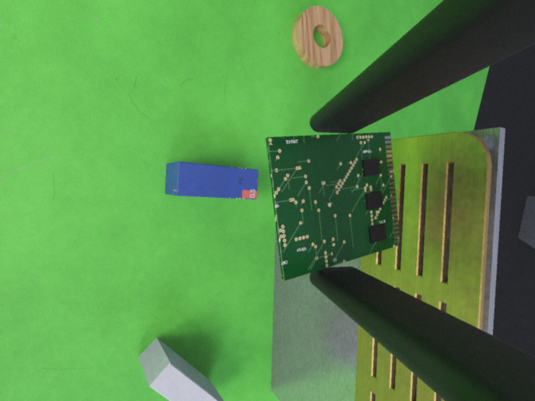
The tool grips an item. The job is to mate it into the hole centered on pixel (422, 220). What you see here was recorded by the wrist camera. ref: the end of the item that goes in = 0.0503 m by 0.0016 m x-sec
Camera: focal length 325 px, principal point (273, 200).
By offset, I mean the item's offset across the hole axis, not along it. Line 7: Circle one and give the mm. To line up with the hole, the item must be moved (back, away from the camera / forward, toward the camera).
Forward, toward the camera, 5 mm
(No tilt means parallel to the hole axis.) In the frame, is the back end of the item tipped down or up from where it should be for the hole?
down
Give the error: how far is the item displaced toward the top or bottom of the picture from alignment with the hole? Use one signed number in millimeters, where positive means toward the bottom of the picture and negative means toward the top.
-14 mm
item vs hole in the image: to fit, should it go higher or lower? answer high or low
low
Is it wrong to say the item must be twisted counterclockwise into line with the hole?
Yes
